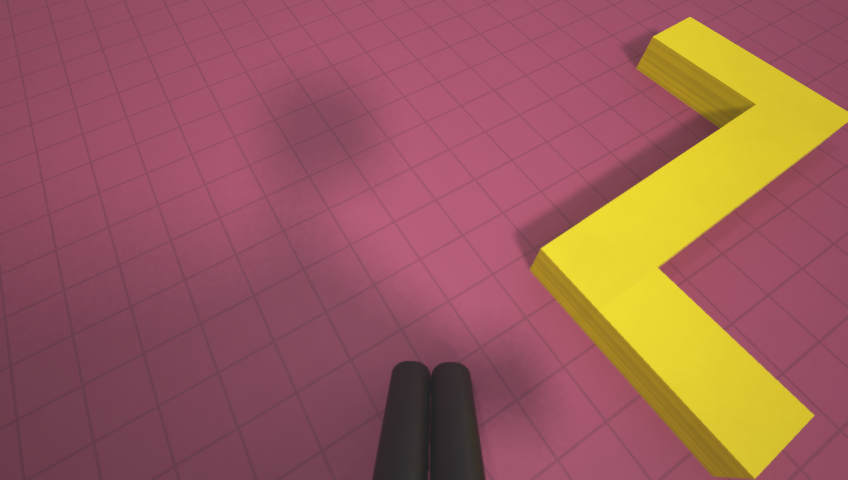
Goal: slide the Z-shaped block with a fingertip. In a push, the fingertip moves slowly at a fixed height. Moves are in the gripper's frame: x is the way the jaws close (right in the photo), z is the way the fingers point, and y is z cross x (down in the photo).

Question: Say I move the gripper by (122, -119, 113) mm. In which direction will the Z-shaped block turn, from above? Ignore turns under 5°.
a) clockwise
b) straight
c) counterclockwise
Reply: a

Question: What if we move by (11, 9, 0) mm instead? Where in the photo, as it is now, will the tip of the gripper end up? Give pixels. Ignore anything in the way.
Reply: (463, 398)
